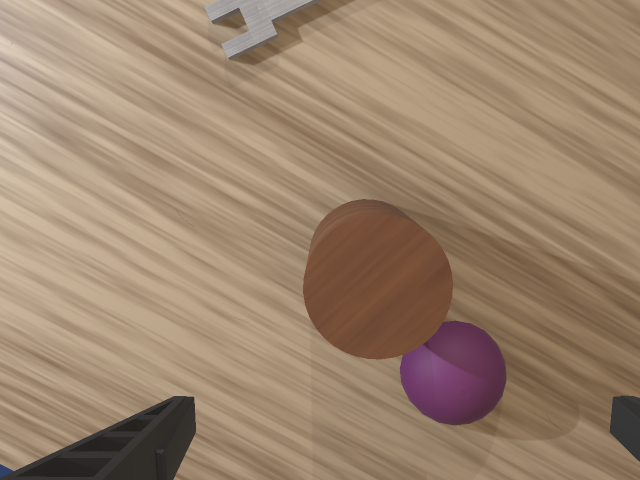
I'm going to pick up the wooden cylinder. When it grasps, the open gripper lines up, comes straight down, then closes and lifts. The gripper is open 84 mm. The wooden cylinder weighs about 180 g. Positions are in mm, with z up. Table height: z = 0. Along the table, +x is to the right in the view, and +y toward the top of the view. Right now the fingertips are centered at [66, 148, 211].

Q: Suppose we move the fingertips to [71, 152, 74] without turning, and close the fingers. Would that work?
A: Yes.

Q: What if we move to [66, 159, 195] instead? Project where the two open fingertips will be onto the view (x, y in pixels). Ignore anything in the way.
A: [211, 332] and [576, 331]

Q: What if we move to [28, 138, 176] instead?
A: [92, 381] and [397, 381]
